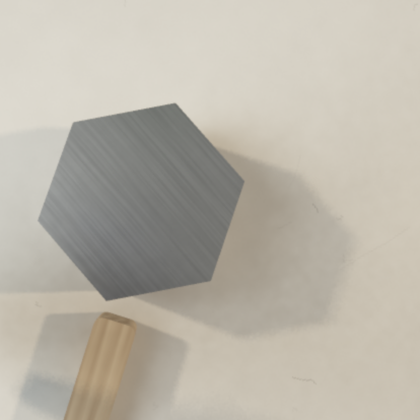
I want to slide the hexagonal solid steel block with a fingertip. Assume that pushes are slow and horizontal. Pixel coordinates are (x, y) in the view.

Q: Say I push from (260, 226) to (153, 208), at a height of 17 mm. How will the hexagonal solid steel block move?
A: It slides along with almost no turn.
